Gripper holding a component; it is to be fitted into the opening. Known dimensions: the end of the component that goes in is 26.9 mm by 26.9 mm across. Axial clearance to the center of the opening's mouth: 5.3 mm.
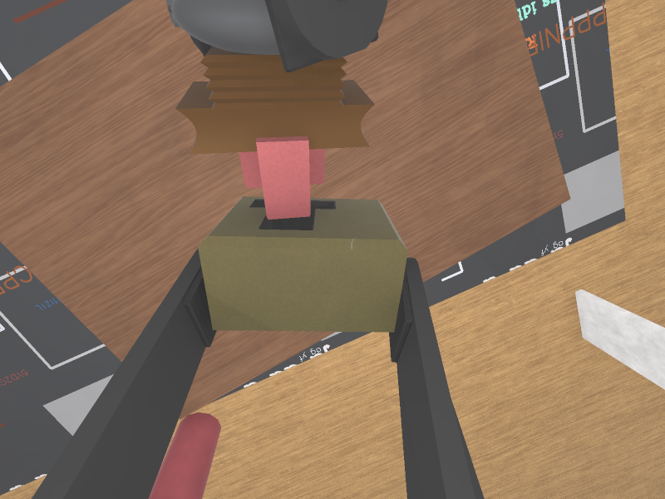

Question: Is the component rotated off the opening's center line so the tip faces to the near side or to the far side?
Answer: Far side

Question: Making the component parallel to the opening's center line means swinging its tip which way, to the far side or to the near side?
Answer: Near side

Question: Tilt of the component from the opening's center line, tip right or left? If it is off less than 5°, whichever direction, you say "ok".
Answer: ok

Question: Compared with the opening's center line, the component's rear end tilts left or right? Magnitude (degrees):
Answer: 2° left
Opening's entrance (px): (291, 212)
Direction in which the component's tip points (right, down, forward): [-0.03, 0.75, 0.67]
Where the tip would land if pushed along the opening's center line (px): (287, 210)

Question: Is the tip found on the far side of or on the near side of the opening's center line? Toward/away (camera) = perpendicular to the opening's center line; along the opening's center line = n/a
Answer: Far side

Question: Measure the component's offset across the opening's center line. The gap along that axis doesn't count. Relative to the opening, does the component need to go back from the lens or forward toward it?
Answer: Forward toward the lens, 2.4 mm.

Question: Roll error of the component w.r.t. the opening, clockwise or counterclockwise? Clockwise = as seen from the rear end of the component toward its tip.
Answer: Counterclockwise

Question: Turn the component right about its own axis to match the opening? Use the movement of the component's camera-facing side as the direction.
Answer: No
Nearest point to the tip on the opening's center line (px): (290, 197)
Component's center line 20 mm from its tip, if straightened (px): (284, 130)
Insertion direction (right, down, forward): [-0.03, 0.90, 0.43]
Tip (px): (286, 195)
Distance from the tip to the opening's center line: 2.7 mm
